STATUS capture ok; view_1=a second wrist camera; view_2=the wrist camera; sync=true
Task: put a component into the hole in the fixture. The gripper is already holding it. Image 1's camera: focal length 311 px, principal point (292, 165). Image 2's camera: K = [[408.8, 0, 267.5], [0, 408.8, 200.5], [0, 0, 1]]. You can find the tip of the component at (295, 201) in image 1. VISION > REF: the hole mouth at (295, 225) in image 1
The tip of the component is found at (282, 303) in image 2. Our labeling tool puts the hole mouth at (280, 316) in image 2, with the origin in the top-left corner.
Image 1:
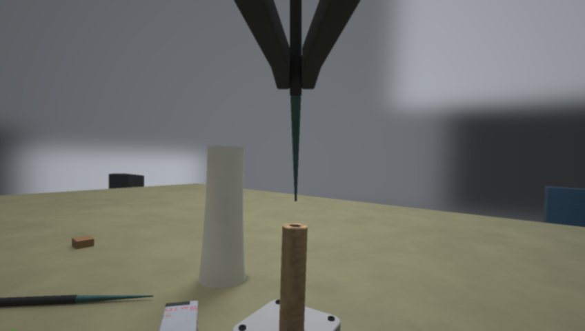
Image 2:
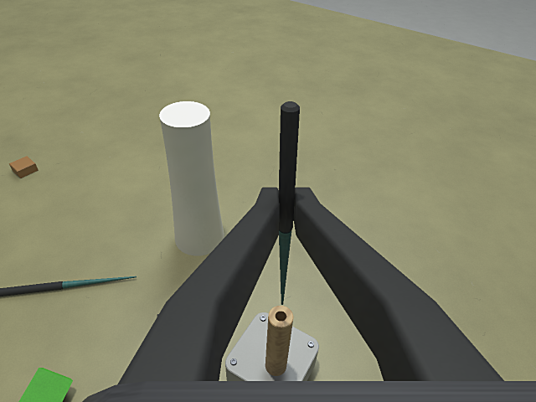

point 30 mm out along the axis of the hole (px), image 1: (297, 165)
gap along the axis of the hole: 12 mm
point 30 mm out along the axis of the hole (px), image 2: (284, 280)
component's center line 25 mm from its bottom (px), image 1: (295, 151)
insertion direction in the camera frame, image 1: [-0.03, 1.00, 0.03]
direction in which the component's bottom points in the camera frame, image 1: [0.00, 1.00, 0.01]
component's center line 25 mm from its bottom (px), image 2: (283, 271)
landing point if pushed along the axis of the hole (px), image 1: (294, 226)
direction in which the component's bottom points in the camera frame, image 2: [0.00, 0.74, 0.67]
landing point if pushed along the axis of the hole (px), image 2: (280, 317)
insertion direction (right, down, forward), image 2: [-0.03, 0.73, 0.68]
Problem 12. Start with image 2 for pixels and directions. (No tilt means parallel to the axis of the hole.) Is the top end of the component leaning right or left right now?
Left
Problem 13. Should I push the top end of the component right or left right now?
Right
